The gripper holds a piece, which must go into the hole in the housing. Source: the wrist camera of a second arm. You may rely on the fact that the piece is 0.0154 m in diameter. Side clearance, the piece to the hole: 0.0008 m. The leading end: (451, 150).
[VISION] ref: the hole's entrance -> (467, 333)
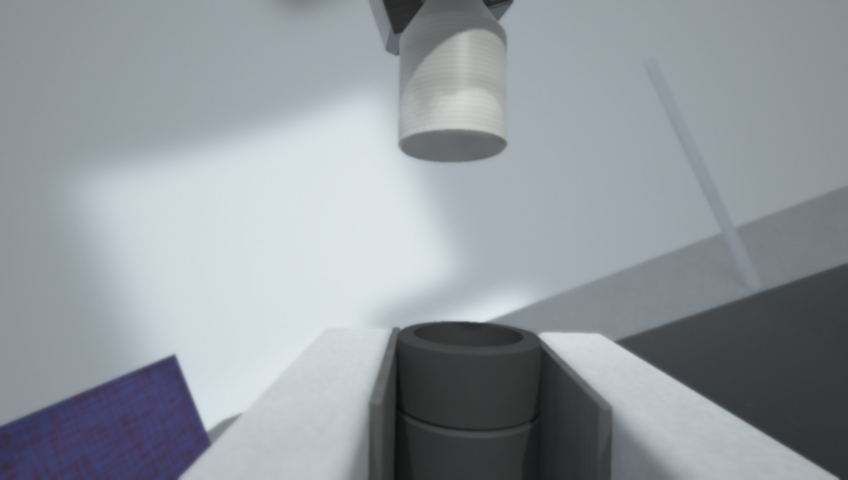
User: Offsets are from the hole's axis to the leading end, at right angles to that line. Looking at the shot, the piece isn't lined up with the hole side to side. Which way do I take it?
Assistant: Right

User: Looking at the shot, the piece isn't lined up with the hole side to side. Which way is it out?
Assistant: Left

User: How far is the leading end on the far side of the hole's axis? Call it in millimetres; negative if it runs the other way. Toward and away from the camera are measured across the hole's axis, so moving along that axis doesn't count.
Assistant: -7.0

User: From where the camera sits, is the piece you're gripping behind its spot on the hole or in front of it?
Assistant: In front

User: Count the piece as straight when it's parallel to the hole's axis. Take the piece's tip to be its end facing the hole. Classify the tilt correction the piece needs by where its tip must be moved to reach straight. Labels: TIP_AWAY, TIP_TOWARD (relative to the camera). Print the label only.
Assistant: TIP_AWAY

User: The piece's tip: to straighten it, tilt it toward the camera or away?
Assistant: Away, by 3°.

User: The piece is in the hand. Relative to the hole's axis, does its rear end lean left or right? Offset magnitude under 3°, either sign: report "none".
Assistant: none

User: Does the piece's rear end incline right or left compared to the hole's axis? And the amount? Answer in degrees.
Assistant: 1° left
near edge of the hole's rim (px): (468, 346)
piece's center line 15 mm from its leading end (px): (452, 48)
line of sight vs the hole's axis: 78°
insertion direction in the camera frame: [-0.02, 1.00, -0.03]
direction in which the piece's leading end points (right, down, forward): [-0.01, 1.00, -0.07]
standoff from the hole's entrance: 27.3 mm
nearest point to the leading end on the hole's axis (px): (470, 160)
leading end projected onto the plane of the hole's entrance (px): (448, 343)
